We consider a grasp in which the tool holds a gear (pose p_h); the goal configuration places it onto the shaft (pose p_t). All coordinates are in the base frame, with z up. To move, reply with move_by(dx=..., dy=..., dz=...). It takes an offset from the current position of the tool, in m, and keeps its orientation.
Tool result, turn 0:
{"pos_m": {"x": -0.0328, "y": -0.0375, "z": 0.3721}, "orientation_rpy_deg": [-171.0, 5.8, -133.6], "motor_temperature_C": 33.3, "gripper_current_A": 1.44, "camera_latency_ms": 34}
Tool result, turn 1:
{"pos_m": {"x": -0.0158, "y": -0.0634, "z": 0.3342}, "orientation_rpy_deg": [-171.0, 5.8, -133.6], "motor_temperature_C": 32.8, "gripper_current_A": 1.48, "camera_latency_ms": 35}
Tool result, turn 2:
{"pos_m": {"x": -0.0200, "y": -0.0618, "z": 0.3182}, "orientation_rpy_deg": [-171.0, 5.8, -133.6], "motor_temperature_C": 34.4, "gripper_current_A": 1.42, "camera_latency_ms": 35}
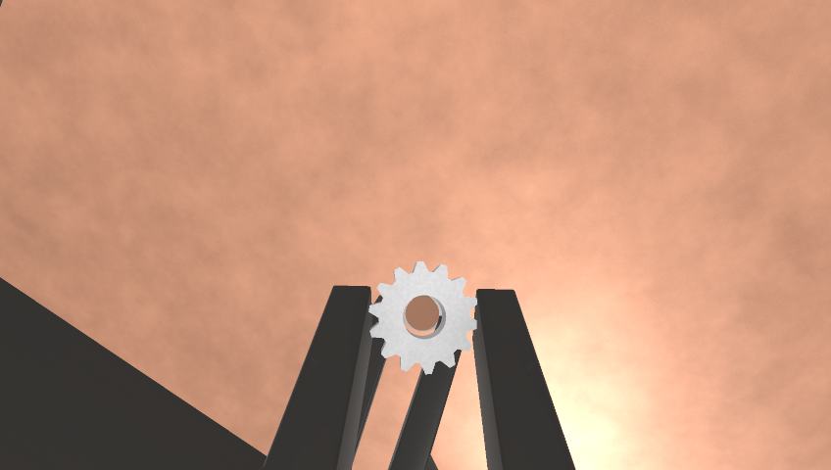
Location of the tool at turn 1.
{"x": -0.0158, "y": -0.0634, "z": 0.3342}
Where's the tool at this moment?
{"x": -0.0200, "y": -0.0618, "z": 0.3182}
